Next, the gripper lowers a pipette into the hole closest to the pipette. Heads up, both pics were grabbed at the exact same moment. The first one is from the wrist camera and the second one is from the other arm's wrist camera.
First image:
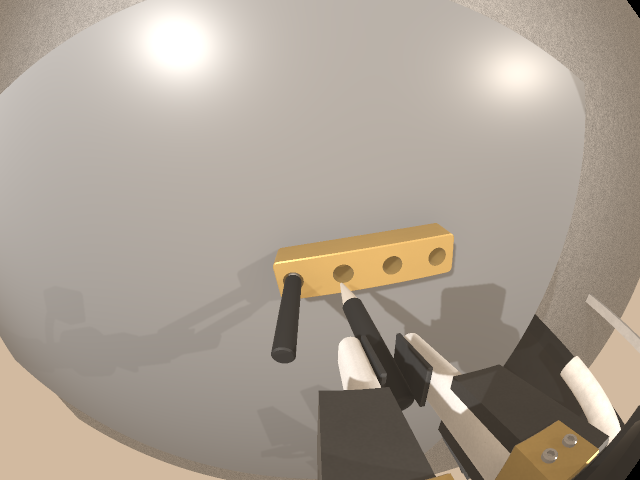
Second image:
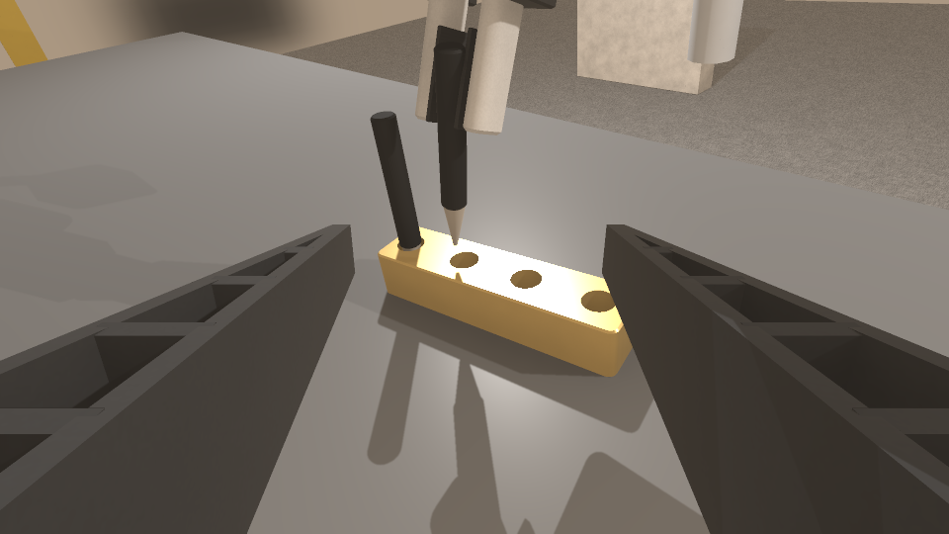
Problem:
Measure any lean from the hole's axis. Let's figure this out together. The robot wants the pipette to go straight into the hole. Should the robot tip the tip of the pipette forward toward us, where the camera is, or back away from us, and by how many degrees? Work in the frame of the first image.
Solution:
Back away from us, 2 degrees.
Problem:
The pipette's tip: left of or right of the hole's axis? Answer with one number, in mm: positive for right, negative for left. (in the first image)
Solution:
-2.9
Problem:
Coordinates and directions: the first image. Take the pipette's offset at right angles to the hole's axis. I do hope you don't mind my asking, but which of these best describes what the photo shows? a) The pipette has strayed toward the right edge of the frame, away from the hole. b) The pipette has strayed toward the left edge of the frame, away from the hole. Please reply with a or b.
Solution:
b
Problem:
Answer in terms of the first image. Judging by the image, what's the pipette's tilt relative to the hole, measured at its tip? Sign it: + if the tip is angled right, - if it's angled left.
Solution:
-9°
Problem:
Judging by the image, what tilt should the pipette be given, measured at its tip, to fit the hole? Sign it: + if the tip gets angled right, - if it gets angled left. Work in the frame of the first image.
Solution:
9°
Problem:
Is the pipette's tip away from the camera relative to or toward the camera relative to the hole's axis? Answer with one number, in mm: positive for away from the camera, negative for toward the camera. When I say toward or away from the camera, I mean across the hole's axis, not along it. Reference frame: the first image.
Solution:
1.9
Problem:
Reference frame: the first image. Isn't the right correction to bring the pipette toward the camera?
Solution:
Yes
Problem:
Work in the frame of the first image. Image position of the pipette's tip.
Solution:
(341, 284)
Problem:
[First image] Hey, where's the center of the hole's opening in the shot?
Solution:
(343, 273)
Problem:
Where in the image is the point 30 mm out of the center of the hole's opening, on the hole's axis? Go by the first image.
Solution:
(348, 296)
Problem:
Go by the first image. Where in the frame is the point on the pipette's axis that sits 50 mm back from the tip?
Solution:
(363, 329)
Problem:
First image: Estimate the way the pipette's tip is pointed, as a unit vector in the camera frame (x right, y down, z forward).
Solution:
[-0.15, -0.36, 0.92]
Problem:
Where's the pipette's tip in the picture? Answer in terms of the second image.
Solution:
(455, 244)
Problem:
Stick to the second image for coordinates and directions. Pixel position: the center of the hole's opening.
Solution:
(464, 259)
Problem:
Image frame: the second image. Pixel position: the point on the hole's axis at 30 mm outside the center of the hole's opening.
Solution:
(457, 212)
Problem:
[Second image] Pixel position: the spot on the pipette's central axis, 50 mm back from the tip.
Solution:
(453, 162)
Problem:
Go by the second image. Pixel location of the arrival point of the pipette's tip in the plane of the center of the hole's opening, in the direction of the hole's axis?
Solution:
(458, 260)
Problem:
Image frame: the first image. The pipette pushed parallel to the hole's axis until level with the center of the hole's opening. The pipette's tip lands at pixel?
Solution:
(340, 276)
